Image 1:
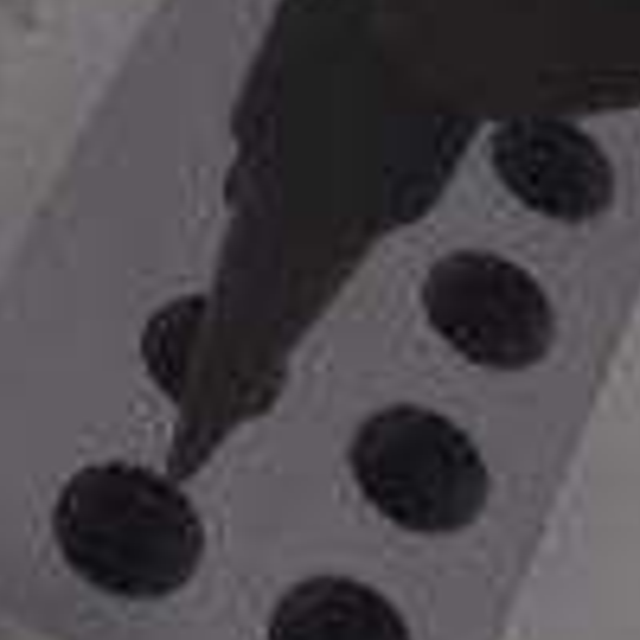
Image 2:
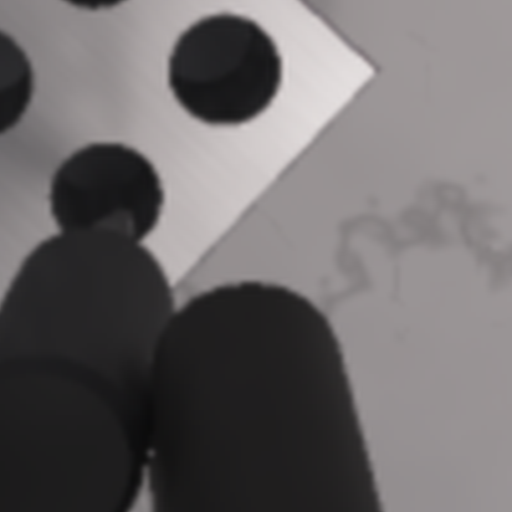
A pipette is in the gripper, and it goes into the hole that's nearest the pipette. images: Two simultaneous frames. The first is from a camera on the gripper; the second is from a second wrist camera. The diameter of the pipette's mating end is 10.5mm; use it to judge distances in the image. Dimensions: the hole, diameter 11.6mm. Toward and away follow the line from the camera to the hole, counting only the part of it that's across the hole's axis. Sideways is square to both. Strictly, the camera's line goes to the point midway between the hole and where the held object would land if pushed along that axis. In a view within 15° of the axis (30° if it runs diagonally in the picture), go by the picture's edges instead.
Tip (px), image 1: (180, 471)
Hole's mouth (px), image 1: (128, 530)
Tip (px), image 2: (120, 219)
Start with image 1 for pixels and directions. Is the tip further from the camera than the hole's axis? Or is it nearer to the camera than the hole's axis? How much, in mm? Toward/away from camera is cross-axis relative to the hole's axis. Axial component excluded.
Nearer, 0.7 mm
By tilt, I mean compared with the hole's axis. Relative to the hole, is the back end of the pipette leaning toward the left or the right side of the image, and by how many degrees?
Toward the left side, 4 degrees
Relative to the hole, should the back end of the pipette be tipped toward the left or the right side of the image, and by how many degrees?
Toward the right side, 4 degrees
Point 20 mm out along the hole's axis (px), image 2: (111, 237)
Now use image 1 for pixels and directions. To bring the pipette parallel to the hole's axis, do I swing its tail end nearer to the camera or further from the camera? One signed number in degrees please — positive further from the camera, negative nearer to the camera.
-4
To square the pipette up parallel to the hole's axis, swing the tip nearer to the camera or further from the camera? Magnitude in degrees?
Further, 4 degrees
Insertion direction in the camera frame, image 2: [0.00, -0.26, 0.97]
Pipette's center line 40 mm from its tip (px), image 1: (360, 105)
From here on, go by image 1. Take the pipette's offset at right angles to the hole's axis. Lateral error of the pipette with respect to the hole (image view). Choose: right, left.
Right
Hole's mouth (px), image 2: (106, 198)
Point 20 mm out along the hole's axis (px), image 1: (213, 398)
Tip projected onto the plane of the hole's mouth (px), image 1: (134, 542)
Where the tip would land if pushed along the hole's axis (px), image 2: (117, 197)
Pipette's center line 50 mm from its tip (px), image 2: (76, 350)
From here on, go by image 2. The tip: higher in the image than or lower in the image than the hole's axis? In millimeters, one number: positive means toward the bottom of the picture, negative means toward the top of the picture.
0.0
